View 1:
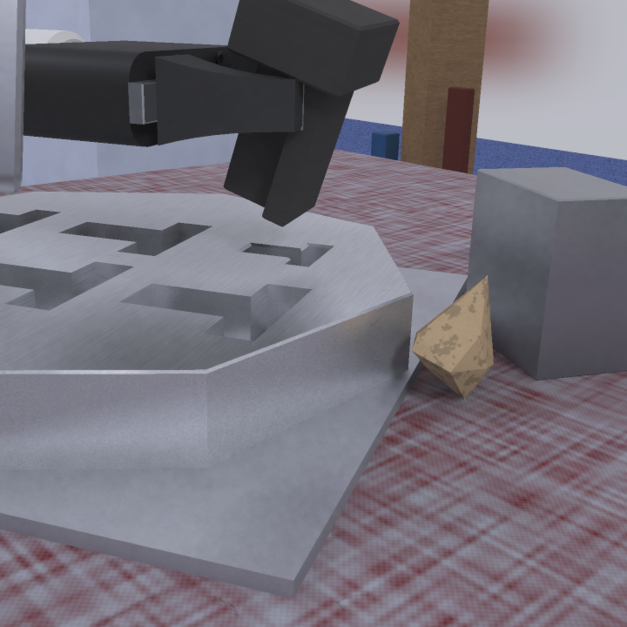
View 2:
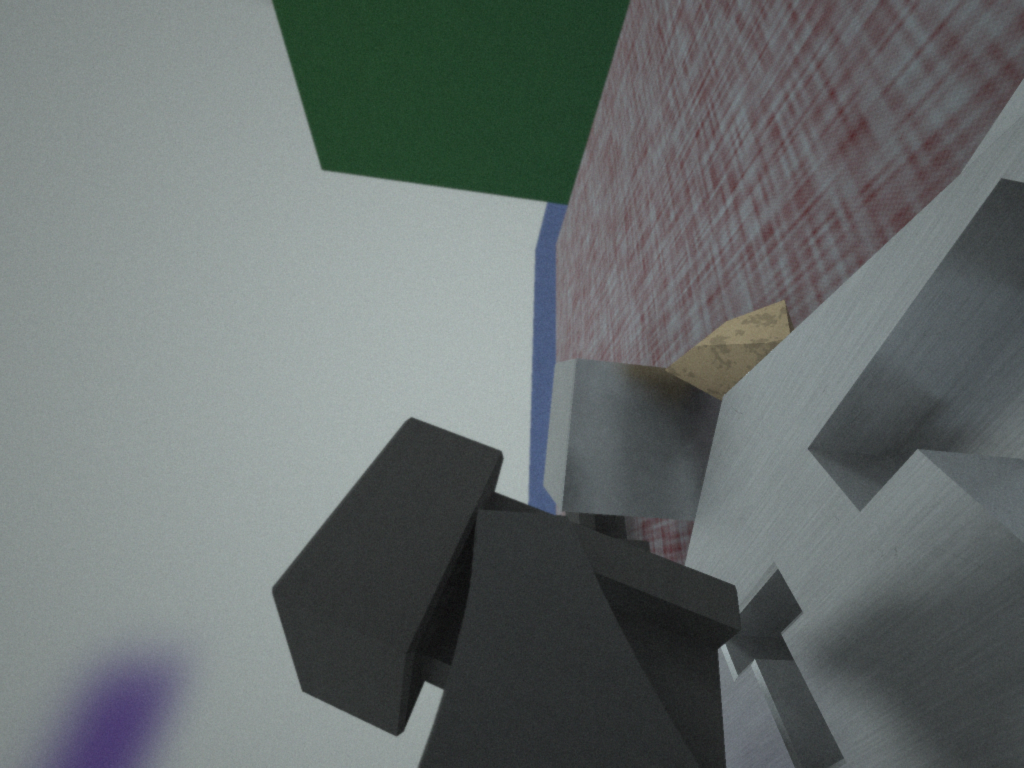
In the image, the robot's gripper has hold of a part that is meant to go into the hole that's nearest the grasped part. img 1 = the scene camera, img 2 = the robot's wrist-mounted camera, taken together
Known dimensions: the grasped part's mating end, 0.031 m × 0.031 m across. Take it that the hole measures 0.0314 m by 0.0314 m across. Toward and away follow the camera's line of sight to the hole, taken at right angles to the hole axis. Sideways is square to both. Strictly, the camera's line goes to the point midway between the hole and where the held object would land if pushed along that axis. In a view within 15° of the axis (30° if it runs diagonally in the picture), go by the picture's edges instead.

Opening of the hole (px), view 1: x=282, y=251
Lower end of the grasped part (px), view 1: x=264, y=201
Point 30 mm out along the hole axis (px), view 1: x=283, y=176
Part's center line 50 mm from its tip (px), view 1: x=302, y=77
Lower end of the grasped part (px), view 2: x=707, y=696
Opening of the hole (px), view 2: x=777, y=675
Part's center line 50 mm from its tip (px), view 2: x=471, y=596
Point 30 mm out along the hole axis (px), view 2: x=645, y=670
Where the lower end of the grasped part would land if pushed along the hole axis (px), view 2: x=803, y=699
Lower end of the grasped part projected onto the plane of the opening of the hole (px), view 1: x=263, y=252

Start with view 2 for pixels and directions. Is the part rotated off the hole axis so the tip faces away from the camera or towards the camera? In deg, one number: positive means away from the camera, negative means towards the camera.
-3

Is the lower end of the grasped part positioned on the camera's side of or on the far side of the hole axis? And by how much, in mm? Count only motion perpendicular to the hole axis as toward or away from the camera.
Camera's side, 6 mm

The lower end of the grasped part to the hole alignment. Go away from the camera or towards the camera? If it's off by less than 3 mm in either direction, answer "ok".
Away

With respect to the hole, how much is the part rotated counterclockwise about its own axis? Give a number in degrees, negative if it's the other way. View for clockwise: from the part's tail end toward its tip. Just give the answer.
-3

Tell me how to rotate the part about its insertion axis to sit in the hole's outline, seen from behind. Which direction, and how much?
Counterclockwise, 3 degrees

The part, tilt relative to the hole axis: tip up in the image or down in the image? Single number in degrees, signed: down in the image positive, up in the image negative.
19

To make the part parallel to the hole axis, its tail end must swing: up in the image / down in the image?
Down

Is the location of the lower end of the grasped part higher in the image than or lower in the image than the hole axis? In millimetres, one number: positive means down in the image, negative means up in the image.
4

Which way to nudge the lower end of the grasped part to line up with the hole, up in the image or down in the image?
Up

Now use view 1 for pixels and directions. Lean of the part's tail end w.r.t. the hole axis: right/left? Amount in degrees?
Right, 16°

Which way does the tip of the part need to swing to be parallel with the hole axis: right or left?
Right
